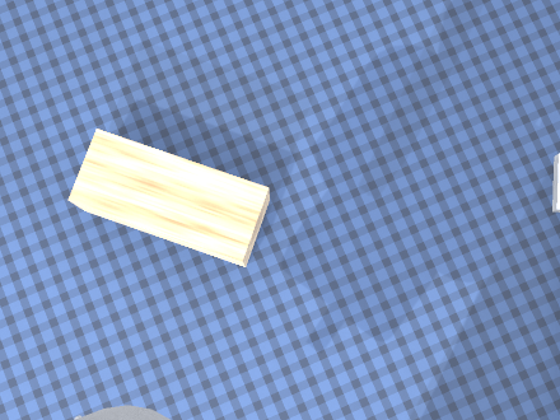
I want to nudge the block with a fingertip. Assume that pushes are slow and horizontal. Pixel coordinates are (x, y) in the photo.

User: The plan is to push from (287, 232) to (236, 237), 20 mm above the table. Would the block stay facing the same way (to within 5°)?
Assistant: No
